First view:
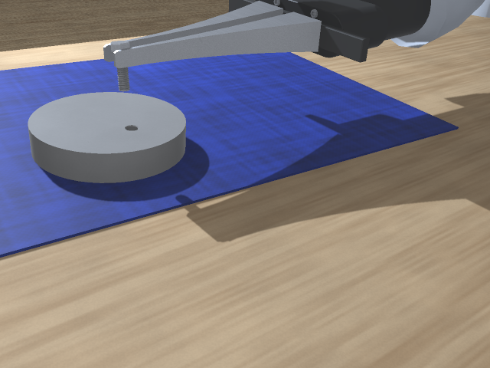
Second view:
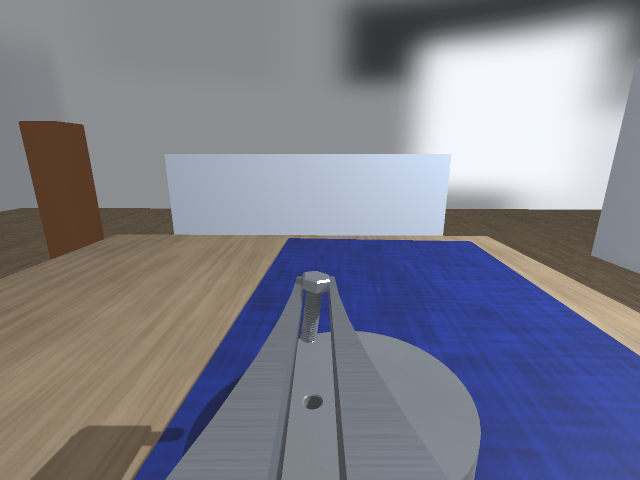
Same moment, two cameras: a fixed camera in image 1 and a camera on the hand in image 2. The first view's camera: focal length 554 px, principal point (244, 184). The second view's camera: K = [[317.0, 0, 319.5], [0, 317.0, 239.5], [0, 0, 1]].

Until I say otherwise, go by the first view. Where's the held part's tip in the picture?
(124, 90)
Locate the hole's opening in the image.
(131, 127)
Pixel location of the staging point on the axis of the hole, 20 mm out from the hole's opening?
(131, 93)
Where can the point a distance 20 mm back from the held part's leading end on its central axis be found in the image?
(120, 51)
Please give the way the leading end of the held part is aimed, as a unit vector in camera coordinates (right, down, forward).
[0.00, 0.91, 0.41]
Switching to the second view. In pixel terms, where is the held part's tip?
(308, 338)
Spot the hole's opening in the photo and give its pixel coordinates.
(312, 401)
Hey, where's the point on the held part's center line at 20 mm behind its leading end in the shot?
(314, 288)
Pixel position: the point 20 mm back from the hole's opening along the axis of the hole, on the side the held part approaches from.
(312, 354)
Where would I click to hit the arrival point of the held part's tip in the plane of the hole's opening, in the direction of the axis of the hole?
(308, 392)
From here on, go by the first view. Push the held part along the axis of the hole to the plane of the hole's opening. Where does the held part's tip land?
(125, 130)
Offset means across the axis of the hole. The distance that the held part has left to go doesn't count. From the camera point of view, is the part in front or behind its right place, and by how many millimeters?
In front, 3.5 mm
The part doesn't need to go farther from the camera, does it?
Yes, it does.
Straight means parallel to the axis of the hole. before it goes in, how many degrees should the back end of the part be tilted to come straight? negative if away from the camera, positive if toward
+6°
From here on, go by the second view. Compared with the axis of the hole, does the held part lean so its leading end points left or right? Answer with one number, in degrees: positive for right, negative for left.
-7
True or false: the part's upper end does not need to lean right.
true
